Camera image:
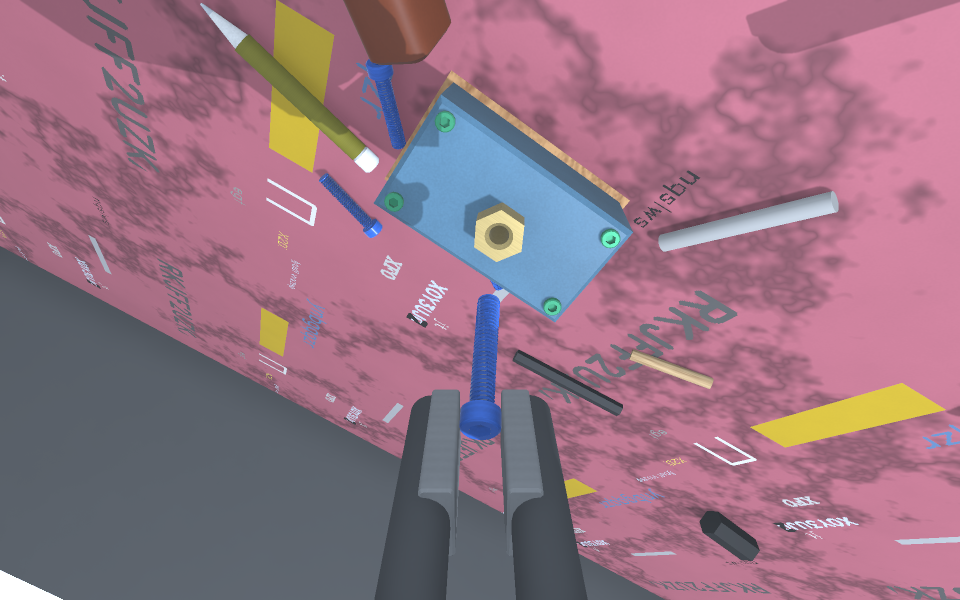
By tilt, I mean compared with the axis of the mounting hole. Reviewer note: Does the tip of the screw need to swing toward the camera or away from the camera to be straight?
The tip needs to swing 21.6° away from the camera.

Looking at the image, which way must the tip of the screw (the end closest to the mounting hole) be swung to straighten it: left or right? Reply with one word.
right

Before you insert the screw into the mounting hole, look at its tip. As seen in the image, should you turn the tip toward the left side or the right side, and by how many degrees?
The right side, 2.9 degrees

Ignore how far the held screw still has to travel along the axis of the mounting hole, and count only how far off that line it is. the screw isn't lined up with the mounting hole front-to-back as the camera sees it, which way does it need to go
forward, toward the camera
